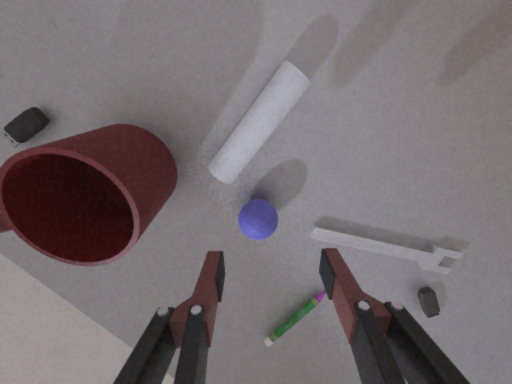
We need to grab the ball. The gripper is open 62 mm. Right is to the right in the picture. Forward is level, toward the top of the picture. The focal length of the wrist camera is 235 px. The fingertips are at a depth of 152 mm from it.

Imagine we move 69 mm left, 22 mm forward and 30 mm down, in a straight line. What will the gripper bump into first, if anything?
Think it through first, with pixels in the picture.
Path of the gripper's tip: (272, 261) to (174, 210)
Height above the table: 84 mm to 54 mm
After 49 mm, a finger hits the mug at (137, 230).
Answer: The mug

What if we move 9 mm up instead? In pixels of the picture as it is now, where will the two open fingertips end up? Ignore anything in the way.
(222, 272) and (323, 270)

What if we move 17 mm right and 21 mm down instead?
(250, 242) and (335, 240)
